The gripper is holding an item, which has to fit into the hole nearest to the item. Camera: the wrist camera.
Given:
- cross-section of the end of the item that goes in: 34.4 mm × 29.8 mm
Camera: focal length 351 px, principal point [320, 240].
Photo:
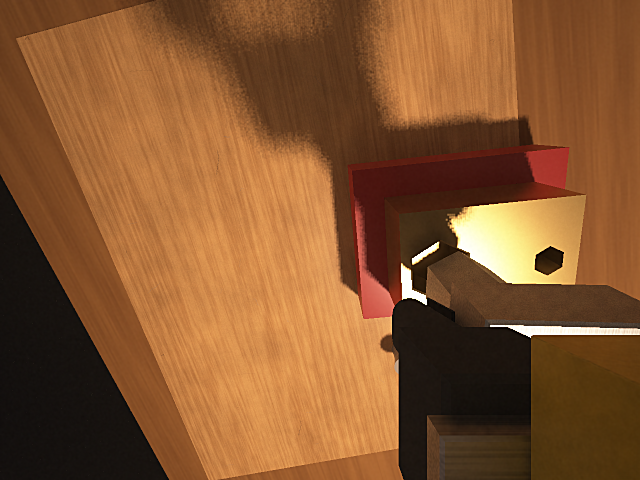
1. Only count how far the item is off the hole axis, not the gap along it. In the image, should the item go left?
Yes
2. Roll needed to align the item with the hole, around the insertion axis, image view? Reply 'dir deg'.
ccw 6
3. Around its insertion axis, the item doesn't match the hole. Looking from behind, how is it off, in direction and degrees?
Clockwise by 6°
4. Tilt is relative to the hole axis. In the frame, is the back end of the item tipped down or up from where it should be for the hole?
up
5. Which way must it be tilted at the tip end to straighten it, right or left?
left
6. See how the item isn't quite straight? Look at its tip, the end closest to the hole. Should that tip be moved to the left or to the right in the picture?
Left
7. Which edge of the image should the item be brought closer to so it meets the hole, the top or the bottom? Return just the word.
bottom
